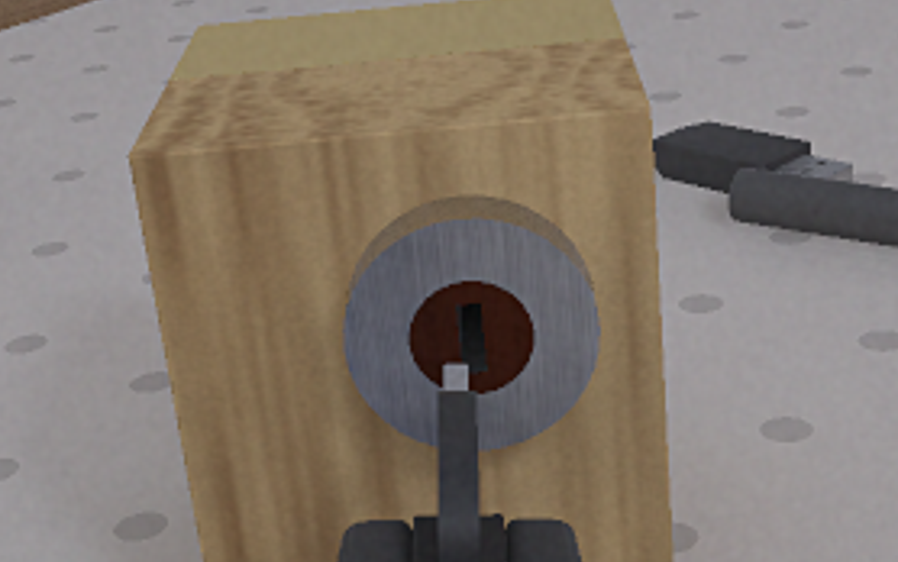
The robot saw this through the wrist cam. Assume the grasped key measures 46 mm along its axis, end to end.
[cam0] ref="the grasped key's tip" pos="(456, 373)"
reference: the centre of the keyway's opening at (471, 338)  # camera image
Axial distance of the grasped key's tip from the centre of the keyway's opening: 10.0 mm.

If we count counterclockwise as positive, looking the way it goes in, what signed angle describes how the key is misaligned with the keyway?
-5°
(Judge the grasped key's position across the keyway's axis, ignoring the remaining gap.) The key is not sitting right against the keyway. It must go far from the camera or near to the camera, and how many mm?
Far from the camera, by 1 mm.
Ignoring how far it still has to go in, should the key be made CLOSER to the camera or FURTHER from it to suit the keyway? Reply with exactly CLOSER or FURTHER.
FURTHER
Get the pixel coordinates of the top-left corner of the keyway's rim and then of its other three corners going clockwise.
(455, 305), (480, 302), (487, 371), (462, 373)
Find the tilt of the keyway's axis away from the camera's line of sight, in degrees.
25 degrees
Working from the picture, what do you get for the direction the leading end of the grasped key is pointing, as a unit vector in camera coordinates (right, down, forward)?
[0.00, -0.40, 0.92]
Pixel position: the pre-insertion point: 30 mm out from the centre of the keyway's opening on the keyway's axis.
(475, 474)
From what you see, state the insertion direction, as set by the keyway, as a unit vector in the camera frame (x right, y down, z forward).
[0.00, -0.40, 0.92]
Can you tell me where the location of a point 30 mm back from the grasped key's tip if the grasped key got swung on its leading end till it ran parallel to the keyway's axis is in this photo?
(457, 524)
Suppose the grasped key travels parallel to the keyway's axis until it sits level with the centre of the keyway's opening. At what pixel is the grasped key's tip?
(455, 332)
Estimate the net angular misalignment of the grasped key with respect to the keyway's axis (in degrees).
0 degrees
